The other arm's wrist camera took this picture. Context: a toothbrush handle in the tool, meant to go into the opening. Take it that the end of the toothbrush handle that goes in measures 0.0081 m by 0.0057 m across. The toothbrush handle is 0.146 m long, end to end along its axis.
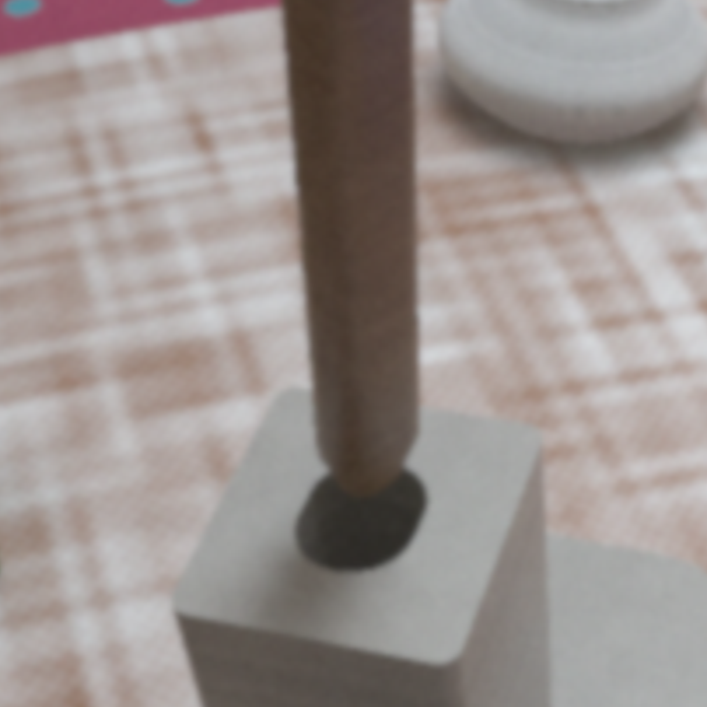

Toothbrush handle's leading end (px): [370, 473]
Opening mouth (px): [361, 514]
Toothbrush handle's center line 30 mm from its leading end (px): [355, 150]
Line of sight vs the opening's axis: 44°
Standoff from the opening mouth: 1.2 mm
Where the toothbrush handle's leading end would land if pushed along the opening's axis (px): [371, 484]
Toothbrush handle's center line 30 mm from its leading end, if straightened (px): [320, 134]
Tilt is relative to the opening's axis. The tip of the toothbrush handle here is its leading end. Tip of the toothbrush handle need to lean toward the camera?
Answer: Yes
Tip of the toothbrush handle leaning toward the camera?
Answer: No
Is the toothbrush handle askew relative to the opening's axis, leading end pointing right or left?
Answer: Left
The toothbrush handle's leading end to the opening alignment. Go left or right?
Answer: Left
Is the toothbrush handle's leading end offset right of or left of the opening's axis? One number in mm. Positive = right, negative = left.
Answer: 1.1
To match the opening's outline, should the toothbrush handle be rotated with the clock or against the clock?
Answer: against
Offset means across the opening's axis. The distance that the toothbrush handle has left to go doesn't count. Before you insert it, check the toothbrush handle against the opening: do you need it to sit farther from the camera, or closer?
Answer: Closer
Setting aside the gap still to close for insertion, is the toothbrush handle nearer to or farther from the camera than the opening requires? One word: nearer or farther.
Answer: farther
